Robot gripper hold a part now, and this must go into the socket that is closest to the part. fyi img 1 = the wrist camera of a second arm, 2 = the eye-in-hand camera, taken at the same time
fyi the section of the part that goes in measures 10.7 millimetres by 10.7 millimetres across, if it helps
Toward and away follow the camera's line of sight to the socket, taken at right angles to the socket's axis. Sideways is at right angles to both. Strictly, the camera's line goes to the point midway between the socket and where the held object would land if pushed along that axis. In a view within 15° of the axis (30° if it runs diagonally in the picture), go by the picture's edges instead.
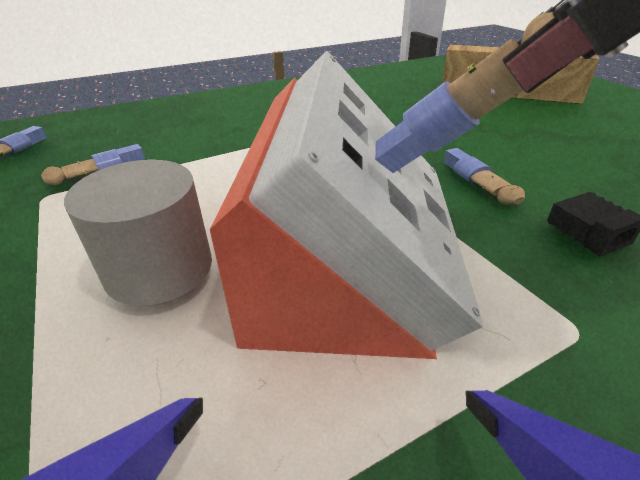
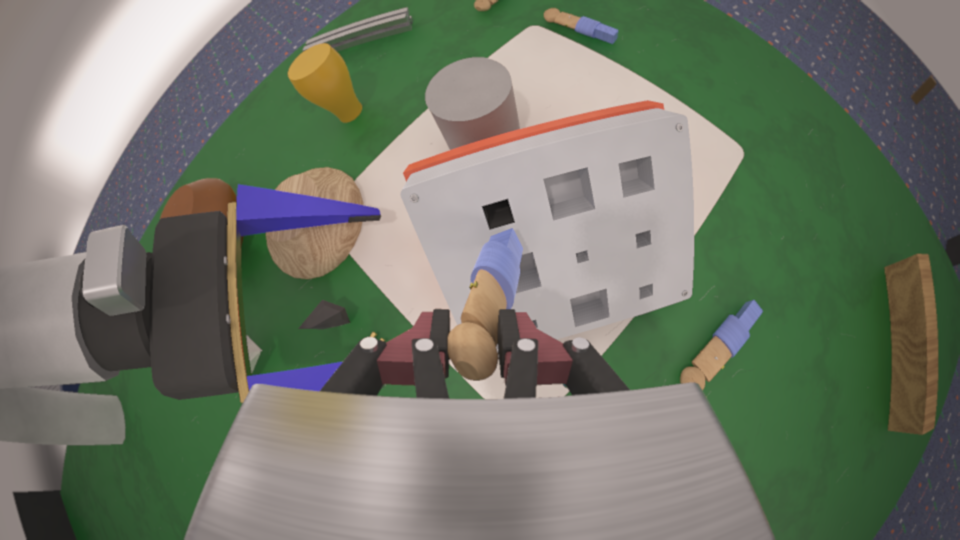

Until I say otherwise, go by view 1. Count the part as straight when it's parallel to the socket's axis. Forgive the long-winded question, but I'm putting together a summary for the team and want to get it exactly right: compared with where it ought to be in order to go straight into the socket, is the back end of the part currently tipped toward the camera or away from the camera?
Toward

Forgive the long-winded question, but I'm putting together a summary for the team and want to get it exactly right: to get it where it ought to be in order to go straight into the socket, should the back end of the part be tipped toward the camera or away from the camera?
Away

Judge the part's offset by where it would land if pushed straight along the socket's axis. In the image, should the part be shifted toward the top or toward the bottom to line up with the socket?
Toward the top

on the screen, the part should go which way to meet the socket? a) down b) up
b

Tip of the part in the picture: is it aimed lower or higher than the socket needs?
higher

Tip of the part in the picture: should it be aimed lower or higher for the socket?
lower

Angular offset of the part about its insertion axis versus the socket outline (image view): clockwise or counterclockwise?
counterclockwise

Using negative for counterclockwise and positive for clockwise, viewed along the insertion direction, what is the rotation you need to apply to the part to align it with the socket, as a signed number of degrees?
+11°

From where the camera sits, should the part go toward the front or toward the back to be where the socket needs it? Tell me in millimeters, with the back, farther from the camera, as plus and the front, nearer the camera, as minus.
-4 mm

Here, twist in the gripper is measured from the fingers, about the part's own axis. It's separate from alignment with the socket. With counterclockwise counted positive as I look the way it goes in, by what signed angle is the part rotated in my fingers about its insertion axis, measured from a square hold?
30°

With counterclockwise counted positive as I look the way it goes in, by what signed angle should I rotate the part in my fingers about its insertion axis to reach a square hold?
-30°

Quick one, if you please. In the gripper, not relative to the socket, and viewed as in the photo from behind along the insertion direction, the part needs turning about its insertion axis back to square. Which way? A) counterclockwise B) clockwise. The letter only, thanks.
B
